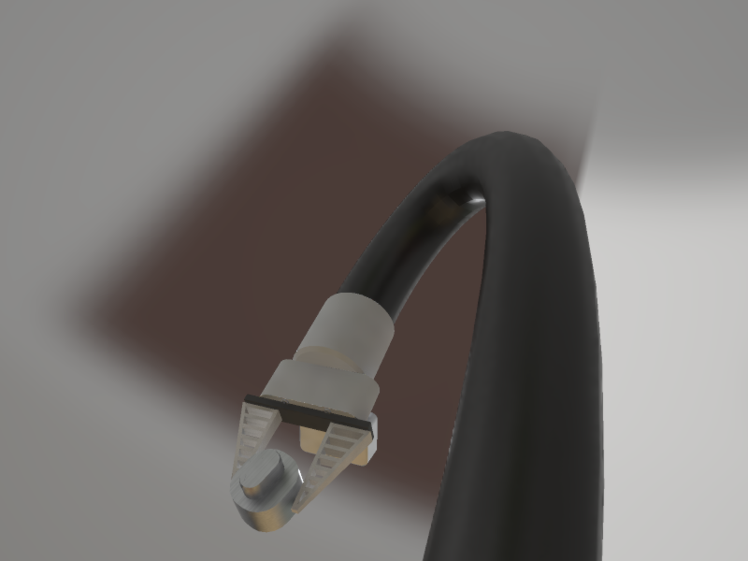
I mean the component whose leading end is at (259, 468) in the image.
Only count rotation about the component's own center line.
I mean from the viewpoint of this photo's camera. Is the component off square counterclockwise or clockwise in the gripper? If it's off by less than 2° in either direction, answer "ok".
clockwise
